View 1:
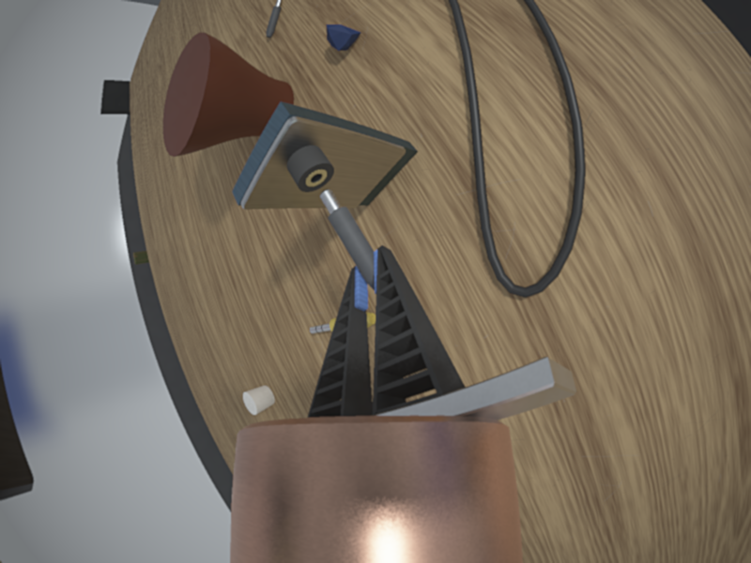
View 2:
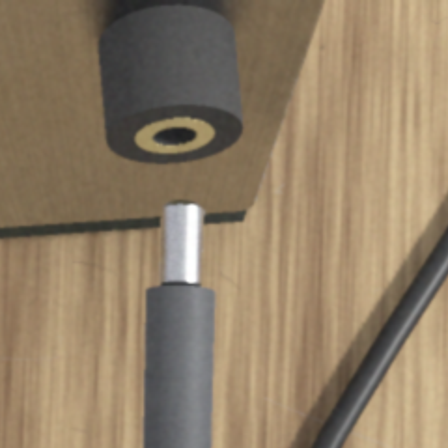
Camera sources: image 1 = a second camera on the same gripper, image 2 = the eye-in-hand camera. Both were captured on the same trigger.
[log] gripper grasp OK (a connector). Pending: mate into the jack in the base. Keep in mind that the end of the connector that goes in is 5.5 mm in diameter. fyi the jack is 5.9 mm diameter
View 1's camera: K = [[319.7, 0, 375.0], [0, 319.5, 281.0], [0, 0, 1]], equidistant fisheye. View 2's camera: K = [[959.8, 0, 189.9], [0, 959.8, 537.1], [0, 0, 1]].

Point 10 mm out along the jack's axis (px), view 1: [327, 194]
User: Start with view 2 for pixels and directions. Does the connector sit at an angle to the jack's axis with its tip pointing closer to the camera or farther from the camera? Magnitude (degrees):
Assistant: 5.3 degrees closer
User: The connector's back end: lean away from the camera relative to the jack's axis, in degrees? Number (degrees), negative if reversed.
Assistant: 5.3
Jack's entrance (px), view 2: [174, 136]
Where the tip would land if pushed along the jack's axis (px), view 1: [315, 177]
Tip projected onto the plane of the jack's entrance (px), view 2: [176, 133]
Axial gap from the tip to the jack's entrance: 9.0 mm
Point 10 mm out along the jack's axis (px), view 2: [181, 213]
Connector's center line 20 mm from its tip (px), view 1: [348, 231]
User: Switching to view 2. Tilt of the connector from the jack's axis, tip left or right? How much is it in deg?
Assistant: 6.5 degrees right
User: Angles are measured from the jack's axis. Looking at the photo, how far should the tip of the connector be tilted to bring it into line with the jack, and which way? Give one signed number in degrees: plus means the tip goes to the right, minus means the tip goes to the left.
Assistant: -6.5°
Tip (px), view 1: [324, 192]
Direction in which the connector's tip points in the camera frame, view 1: [-0.52, -0.85, 0.08]
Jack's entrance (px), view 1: [316, 178]
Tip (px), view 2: [182, 203]
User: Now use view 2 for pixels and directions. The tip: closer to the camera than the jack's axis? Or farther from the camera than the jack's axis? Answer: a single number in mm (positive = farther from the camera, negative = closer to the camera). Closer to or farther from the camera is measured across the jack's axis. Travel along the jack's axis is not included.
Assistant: -0.8
